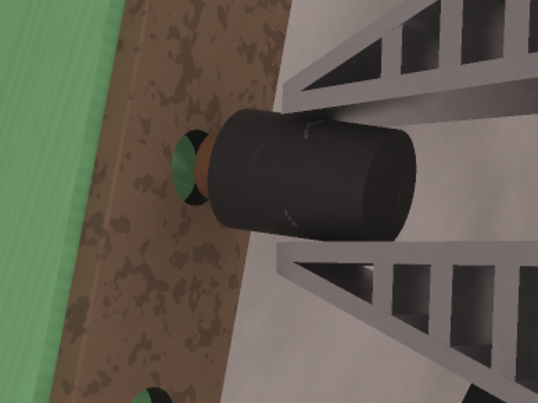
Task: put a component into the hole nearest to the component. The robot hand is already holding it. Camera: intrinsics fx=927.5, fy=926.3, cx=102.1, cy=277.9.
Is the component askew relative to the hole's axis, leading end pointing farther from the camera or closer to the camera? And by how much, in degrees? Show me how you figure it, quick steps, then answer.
If it were straight, the component would be seen about 52° from end-on
It's seen about 56° from end-on
Its tail end leans 56 - 52 = 4° farther from the camera, so its leading end points closer to the camera
Answer: 4 deg closer
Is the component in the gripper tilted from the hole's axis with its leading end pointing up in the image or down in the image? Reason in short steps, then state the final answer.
Leading end at (213, 165)
20 mm back along its center line: (328, 181)
If it were straight, that would be at (324, 165)
The difference has a component of 15.9 px down in the image
At about 7.02 px/mm, that's 15.9 / 7.02 = 2.3 mm
Its tail end leans asin(2.3 / 20) = 7° that way, so its leading end points up in the image
Answer: Up
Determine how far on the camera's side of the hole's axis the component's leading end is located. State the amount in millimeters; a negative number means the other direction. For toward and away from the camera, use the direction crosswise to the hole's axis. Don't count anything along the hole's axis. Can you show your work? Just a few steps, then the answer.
Leading end at (213, 165), hole at (196, 167)
Gap along the axis ≈ 2.0 mm
Pushed straight in, it lands at (203, 165)
Its miss has a component of 6.8 px farther from the camera
Scale that way ≈ 4.01 px/mm
Offset = 6.8 / 4.01 = 1.7 mm
Answer: -1.7
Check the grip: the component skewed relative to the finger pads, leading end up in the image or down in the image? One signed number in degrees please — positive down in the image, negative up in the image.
-9
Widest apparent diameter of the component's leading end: 66 px
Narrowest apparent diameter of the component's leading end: 37 px
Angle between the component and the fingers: 12 deg
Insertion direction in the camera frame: [-0.70, -0.09, 0.70]
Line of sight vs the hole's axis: 51 deg
